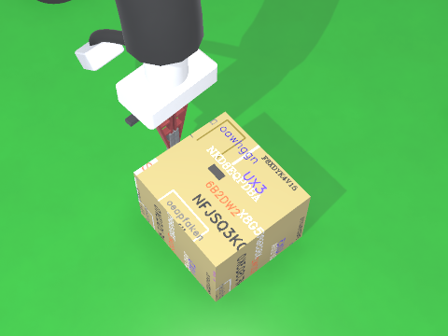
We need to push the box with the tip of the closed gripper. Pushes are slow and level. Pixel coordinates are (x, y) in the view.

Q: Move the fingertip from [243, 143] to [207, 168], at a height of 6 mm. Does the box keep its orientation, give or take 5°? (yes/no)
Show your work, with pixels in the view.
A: In the view, it goes mostly left.
The center of mass is at [220, 205]. Projected to the push's height, it's at [220, 222].
The push's line passes above the center of mass.
Pushing left, above the center of mass, turns it counterclockwise.
Answer: no
